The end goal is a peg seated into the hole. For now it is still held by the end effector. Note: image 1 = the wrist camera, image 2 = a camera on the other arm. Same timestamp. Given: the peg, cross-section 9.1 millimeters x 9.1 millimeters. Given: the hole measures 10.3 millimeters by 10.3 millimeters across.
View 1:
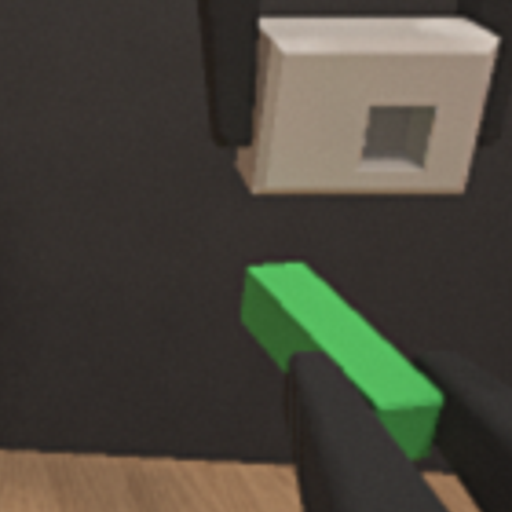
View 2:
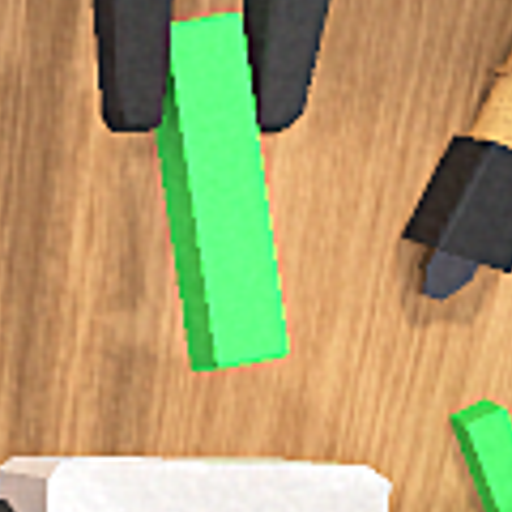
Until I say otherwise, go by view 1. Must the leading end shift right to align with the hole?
yes

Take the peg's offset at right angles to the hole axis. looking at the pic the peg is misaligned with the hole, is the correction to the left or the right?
to the right

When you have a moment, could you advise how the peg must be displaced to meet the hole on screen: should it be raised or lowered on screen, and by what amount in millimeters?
Raised, 20.7 mm

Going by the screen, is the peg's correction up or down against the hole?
The correction is up on the screen.

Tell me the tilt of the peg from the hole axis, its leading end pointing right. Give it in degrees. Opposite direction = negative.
-11

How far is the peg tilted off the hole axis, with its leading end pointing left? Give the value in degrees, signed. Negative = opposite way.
11

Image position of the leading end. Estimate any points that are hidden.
(269, 289)

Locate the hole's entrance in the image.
(397, 139)

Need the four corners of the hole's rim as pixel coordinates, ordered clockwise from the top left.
(370, 106), (437, 106), (423, 170), (359, 170)

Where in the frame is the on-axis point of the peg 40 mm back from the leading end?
(396, 424)

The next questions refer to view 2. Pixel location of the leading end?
(239, 365)

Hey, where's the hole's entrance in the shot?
(130, 459)

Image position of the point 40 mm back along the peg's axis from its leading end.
(192, 46)

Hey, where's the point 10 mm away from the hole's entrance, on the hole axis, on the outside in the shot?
(135, 369)

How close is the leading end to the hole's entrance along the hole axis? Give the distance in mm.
11.6 mm

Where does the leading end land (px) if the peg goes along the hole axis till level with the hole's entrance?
(234, 456)

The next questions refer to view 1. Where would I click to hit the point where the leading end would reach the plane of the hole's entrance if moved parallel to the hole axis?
(254, 260)

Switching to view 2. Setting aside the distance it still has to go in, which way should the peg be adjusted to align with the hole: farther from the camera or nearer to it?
Nearer
